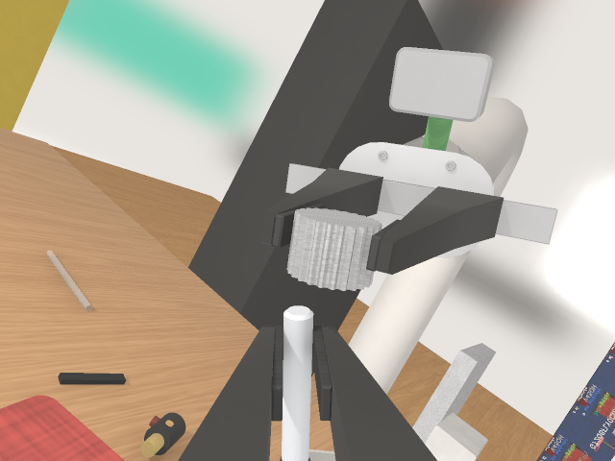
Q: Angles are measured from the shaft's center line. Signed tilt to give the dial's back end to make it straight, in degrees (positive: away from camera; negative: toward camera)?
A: -3°
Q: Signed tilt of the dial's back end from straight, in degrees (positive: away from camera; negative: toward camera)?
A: +3°
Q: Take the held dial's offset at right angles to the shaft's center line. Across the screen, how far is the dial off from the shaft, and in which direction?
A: 8 mm to the right
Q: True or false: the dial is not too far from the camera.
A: True
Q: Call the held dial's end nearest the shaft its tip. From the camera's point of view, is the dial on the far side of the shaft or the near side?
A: The near side
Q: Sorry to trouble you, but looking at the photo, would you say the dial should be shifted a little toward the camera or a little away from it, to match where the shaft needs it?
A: away
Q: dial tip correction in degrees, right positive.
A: 7
